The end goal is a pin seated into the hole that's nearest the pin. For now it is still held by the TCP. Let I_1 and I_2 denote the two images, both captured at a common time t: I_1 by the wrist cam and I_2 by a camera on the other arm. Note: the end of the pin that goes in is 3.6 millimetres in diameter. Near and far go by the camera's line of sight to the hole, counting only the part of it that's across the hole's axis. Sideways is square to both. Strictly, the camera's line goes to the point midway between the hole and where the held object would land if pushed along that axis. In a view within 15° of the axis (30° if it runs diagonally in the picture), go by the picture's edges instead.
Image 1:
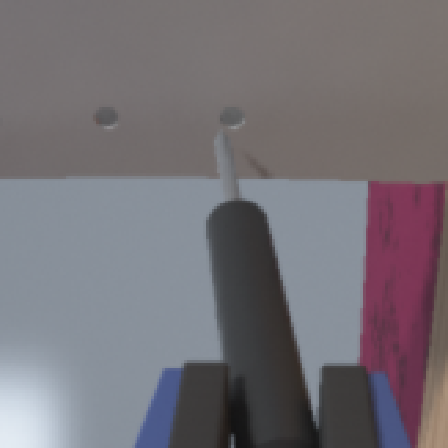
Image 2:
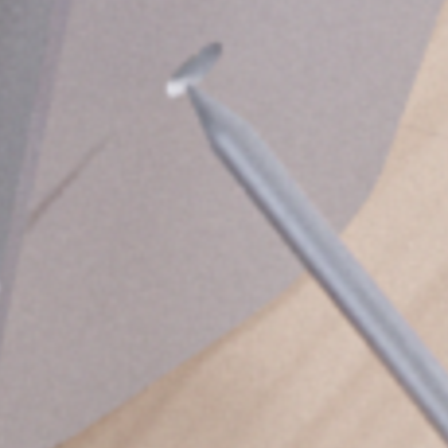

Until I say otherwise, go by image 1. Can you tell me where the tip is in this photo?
(220, 131)
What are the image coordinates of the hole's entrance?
(232, 117)
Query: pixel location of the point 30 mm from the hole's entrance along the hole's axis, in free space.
(223, 179)
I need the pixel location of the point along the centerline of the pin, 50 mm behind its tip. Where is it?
(241, 253)
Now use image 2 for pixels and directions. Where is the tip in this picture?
(187, 84)
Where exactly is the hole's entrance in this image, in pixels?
(194, 68)
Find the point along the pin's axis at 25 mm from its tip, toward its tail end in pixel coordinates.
(391, 339)
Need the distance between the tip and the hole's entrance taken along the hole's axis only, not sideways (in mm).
1.8 mm
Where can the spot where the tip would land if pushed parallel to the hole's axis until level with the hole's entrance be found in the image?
(172, 68)
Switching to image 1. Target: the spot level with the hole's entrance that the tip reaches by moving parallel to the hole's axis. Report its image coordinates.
(221, 128)
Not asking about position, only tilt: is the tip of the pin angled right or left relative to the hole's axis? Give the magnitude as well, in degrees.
left, 9°
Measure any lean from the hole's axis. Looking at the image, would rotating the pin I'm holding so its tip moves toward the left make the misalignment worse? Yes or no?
Yes
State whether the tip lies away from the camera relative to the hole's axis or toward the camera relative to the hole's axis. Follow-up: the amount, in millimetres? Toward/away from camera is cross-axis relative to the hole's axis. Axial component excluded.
away, 3.1 mm
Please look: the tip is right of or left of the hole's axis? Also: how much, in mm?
left, 2.2 mm
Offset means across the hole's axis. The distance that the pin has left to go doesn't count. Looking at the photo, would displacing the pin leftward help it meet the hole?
No
